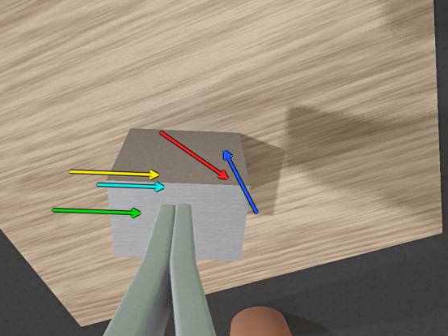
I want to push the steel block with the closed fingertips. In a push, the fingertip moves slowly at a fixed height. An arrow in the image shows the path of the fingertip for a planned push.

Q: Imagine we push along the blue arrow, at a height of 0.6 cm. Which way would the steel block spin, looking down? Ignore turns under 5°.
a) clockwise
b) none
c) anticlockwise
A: c
